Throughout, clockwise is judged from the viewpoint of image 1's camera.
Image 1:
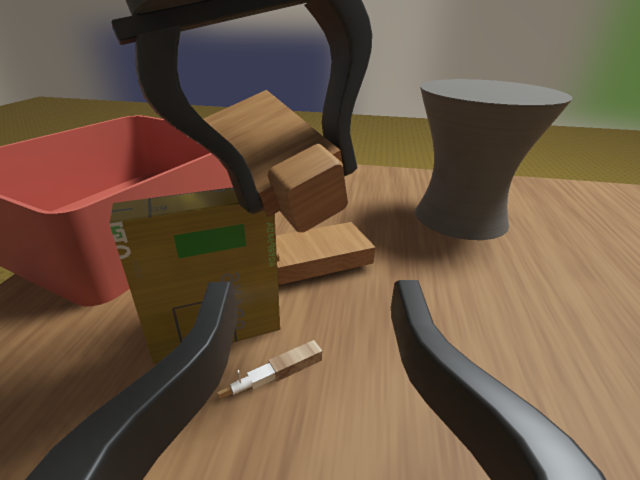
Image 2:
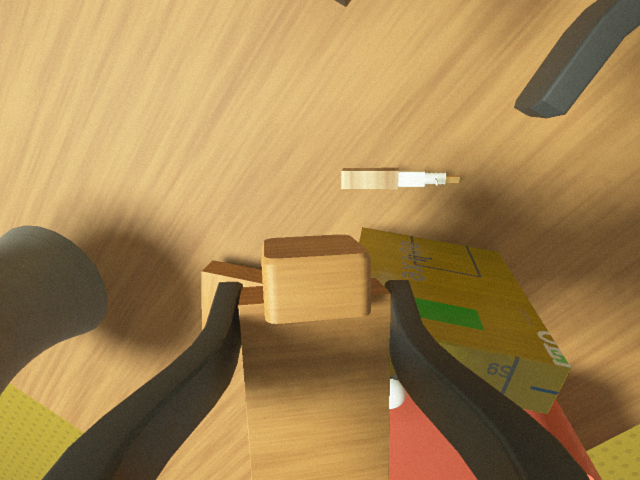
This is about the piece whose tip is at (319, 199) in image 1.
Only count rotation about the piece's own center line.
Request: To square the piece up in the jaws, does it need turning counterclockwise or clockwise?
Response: Clockwise
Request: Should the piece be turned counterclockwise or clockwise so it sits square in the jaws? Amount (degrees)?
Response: 7° clockwise
